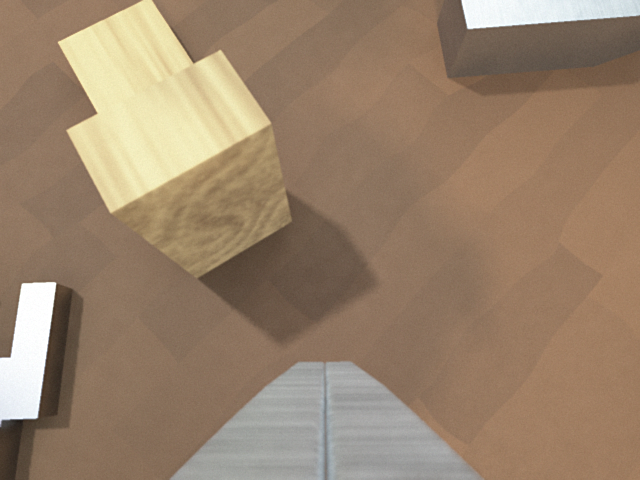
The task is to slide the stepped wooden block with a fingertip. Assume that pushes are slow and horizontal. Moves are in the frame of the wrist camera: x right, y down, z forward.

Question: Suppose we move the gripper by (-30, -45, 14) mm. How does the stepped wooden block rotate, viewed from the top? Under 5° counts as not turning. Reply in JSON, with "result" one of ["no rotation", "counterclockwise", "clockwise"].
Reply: {"result": "no rotation"}
